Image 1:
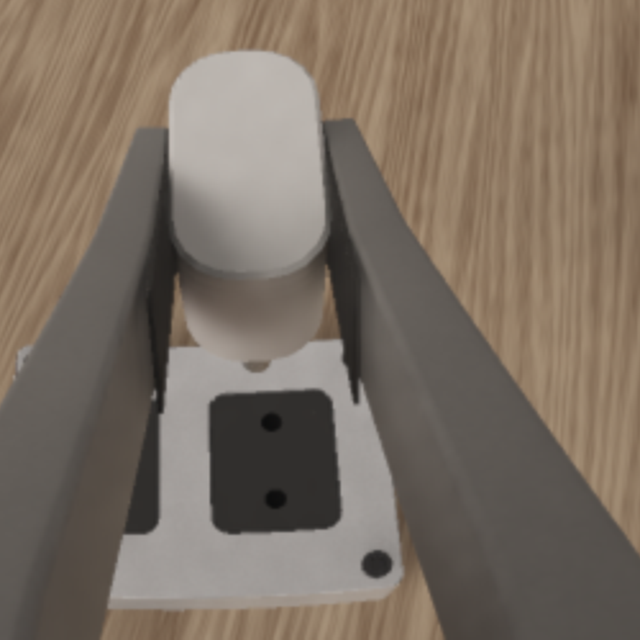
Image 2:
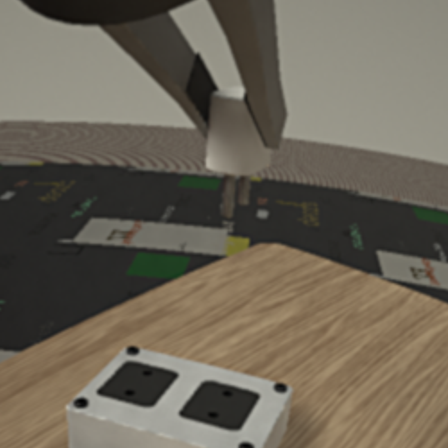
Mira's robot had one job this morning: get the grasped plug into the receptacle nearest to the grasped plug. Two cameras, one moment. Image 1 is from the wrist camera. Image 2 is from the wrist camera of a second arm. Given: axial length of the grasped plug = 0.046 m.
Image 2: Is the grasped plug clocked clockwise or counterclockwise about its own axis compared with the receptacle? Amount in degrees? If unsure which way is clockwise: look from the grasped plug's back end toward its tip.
0°

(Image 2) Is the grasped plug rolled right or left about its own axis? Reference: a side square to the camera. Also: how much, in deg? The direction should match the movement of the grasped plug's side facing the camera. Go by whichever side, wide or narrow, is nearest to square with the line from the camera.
left, 17°

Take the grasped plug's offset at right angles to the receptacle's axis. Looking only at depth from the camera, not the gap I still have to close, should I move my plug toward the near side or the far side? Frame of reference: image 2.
Toward the near side.

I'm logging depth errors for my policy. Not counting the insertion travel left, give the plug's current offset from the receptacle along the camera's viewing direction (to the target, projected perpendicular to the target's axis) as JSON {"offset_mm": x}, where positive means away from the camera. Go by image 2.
{"offset_mm": 3.4}
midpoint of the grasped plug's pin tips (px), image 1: (253, 305)
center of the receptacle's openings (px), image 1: (273, 460)
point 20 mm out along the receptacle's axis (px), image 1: (273, 436)
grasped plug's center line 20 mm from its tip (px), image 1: (251, 250)
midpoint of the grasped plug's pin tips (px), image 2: (234, 209)
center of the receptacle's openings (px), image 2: (220, 404)
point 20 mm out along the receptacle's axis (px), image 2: (224, 364)
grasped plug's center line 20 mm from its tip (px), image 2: (239, 160)
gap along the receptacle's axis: 86.7 mm
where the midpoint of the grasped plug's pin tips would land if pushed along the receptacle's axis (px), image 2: (216, 399)
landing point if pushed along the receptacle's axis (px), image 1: (260, 449)

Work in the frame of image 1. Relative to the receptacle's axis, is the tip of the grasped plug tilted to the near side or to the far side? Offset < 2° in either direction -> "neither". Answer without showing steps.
neither

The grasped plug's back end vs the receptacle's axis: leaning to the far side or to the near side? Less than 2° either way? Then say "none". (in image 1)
none
